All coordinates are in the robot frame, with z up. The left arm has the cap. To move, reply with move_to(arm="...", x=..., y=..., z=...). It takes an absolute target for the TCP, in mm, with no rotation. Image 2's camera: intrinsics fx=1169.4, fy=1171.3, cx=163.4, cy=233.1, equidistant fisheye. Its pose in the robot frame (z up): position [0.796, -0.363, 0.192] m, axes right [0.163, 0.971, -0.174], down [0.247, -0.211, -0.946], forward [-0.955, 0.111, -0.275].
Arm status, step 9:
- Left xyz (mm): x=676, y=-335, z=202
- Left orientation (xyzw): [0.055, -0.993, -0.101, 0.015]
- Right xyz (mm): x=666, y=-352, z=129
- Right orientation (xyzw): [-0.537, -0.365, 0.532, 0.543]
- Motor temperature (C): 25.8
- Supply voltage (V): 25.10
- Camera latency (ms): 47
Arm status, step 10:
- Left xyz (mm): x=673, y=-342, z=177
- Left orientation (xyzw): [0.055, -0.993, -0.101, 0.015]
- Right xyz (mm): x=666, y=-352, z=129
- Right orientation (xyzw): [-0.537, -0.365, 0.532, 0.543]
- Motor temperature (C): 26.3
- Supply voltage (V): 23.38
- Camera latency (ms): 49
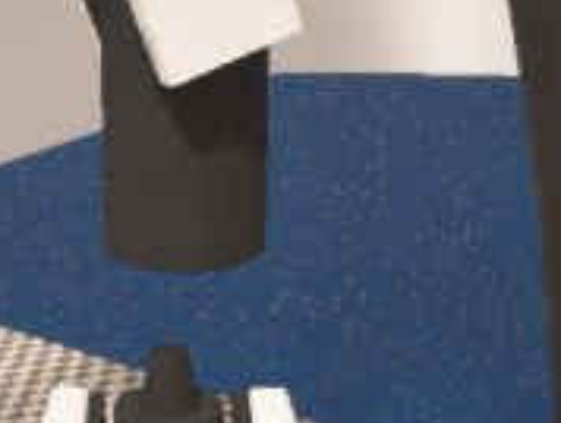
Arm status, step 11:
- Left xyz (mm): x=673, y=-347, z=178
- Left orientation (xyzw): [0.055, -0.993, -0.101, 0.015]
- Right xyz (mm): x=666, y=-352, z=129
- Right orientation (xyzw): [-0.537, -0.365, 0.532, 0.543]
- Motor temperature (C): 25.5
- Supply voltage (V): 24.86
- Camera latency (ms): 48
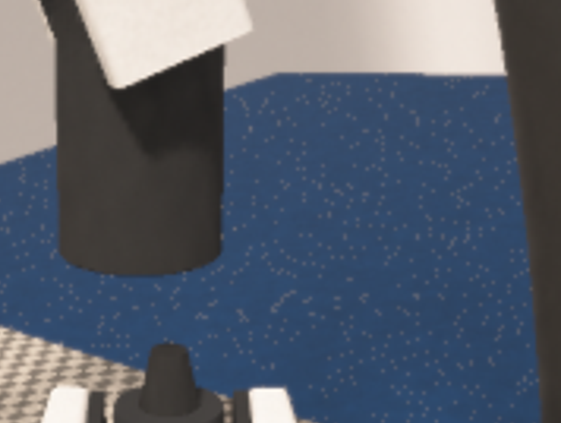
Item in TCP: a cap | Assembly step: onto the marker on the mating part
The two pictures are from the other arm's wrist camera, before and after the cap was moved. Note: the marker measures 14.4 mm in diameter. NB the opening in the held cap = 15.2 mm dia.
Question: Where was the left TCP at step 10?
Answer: x=673, y=-342, z=177
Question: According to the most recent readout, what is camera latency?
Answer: 48 ms
